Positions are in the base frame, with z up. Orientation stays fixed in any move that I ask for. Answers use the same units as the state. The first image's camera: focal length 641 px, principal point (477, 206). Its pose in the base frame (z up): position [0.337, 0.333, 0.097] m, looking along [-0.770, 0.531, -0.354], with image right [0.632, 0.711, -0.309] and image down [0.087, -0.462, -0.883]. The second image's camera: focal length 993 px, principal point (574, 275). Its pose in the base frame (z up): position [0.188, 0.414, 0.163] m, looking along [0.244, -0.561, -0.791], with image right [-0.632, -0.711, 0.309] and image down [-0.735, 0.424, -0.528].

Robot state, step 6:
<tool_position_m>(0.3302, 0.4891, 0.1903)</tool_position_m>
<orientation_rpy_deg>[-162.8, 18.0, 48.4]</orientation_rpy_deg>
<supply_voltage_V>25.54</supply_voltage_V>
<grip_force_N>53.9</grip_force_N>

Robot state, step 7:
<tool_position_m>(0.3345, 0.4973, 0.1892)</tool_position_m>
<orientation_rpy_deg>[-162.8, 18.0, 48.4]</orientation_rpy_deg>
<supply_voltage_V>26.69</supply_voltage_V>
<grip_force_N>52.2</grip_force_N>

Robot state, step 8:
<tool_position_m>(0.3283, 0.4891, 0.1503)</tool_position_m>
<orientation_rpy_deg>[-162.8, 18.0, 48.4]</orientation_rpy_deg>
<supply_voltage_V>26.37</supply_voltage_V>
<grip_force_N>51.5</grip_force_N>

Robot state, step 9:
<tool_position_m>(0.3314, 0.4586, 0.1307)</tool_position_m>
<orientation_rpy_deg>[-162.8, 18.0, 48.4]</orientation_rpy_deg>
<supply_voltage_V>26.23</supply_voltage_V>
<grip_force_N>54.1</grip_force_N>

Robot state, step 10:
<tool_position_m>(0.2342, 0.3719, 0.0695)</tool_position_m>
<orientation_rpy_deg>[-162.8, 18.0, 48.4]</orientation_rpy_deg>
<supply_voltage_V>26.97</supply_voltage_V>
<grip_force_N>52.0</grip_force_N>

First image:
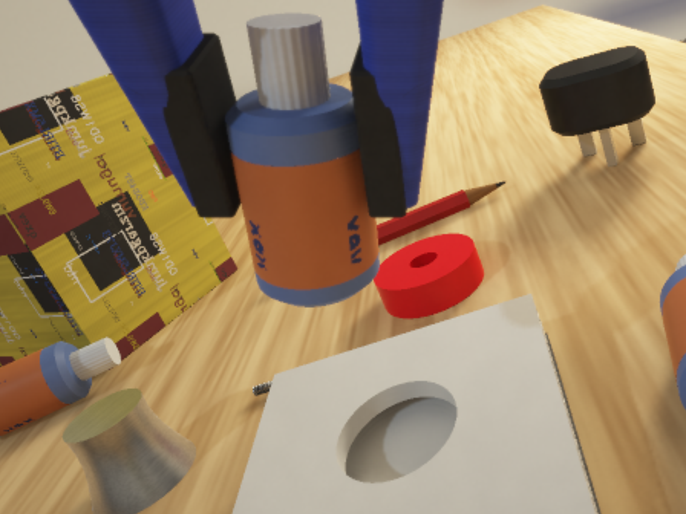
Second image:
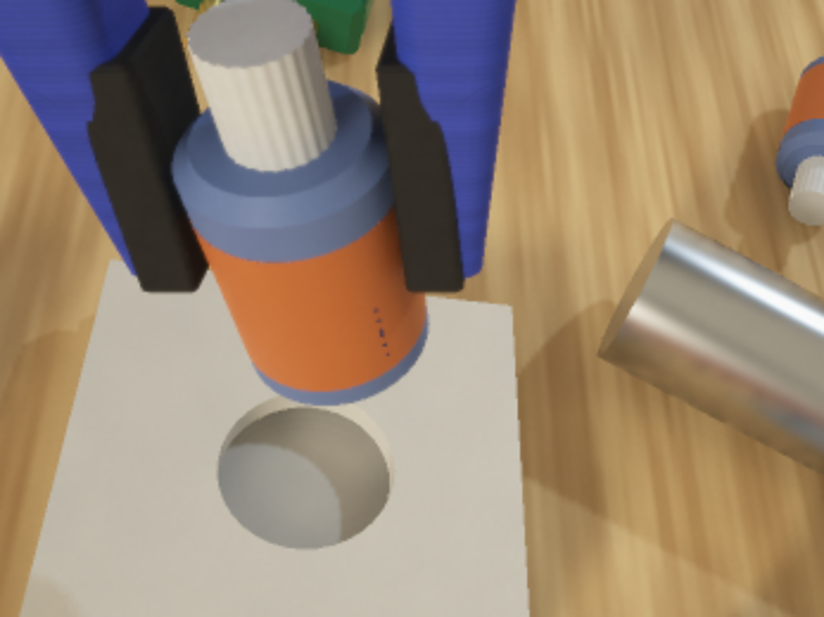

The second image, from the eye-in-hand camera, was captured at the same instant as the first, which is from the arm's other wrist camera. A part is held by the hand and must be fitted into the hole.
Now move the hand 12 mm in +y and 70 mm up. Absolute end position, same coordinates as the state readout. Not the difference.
(0.2342, 0.3839, 0.1395)

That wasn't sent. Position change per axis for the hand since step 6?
(-0.0960, -0.1172, -0.1208)

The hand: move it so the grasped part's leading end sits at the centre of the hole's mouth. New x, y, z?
(0.2332, 0.3732, 0.0320)
